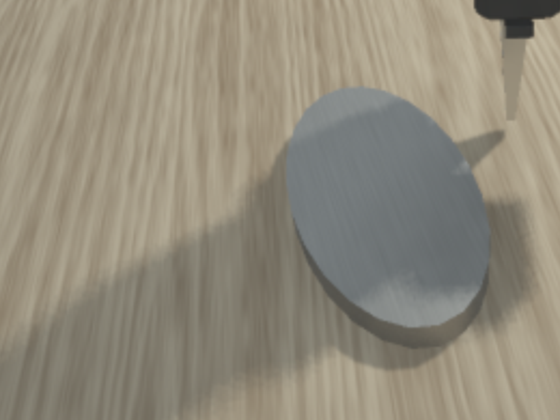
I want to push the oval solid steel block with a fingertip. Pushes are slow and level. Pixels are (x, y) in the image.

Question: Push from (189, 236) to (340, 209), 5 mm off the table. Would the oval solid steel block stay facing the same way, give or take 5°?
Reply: Yes.

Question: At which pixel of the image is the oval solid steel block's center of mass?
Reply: (383, 198)

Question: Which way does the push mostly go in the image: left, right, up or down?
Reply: right
